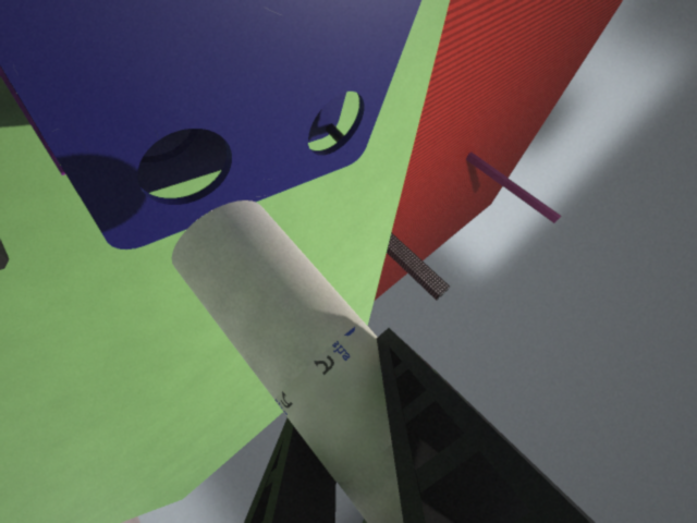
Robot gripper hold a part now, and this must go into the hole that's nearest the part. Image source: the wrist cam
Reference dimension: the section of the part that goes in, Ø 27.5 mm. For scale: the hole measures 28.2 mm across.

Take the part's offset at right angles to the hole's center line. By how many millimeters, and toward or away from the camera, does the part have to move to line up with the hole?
1.6 mm away from the camera.
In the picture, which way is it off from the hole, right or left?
left
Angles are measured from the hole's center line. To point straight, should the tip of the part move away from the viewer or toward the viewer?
away
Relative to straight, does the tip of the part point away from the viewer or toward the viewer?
toward
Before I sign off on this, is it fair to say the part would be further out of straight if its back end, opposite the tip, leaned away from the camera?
Yes
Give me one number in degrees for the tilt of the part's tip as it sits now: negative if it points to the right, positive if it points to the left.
+2°
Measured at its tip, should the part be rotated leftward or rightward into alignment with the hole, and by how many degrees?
Rightward, 2°
